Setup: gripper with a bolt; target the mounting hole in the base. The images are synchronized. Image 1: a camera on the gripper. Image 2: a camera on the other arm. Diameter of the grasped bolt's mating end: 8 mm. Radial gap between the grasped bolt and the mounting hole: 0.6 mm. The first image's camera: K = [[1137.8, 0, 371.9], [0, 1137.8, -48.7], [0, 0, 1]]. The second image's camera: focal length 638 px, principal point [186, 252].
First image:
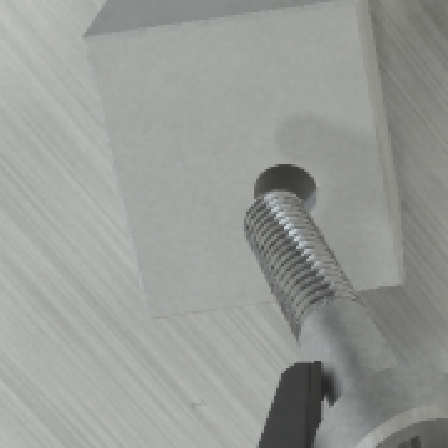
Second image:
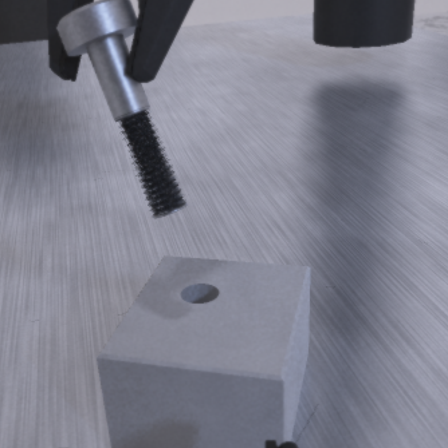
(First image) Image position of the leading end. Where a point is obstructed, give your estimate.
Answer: [273, 217]
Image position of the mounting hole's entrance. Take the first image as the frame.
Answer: [285, 193]
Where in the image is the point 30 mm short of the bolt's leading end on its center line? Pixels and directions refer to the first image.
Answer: [365, 388]
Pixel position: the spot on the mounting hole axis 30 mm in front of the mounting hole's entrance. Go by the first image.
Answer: [269, 315]
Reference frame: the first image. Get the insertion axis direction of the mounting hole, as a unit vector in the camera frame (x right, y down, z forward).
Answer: [-0.01, -0.28, 0.96]
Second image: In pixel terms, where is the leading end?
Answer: [170, 211]
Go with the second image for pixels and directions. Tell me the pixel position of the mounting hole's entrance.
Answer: [199, 293]
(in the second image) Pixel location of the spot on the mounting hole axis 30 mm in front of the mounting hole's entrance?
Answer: [191, 174]
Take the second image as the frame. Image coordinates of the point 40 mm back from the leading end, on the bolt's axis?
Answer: [96, 20]
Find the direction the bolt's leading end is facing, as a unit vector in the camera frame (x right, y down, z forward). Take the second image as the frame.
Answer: [0.35, 0.91, 0.19]
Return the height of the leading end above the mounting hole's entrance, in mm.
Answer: 25.6 mm
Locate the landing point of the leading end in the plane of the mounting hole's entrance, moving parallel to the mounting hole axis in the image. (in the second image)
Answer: [179, 316]
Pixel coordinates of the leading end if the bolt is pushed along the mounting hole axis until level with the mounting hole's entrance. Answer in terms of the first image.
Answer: [286, 125]
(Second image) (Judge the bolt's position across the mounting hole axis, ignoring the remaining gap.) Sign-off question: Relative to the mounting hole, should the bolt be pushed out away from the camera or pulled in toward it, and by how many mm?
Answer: Out away from the camera, 9.3 mm
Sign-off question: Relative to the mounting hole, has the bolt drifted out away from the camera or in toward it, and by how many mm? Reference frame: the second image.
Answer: In toward the camera, 9.3 mm
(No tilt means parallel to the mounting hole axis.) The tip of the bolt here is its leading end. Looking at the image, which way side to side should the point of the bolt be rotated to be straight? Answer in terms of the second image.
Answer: Left
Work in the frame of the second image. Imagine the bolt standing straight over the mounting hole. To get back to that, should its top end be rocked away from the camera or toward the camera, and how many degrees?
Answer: Toward the camera, 15 degrees.
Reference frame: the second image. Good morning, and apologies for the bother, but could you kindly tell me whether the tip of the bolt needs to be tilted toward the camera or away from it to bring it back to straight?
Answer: Away
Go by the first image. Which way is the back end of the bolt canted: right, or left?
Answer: It's canted right.
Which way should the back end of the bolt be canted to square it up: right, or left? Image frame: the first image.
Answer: It should be canted left.
